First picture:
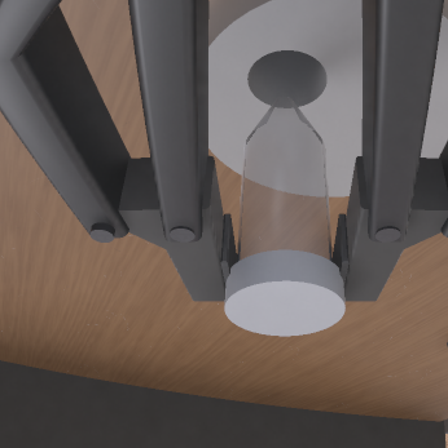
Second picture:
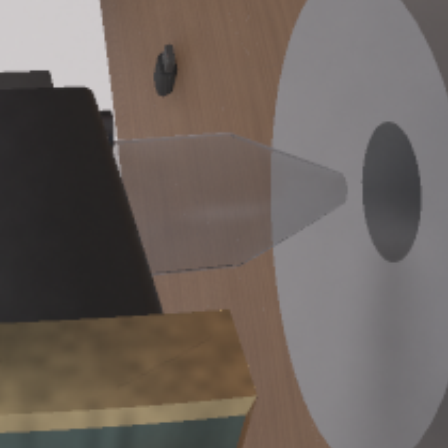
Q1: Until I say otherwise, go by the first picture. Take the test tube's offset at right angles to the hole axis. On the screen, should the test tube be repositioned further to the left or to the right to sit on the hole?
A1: It should be repositioned further to the right.
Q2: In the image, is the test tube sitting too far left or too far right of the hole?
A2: Left
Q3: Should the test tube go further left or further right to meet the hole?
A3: right
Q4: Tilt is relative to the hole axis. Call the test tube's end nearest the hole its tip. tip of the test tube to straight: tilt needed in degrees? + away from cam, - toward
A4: -3.3°
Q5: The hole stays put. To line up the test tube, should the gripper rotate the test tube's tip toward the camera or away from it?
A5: Rotate the tip 3.3° toward the camera.
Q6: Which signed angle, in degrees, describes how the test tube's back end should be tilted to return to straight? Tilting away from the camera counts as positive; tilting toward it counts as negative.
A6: +3.3°
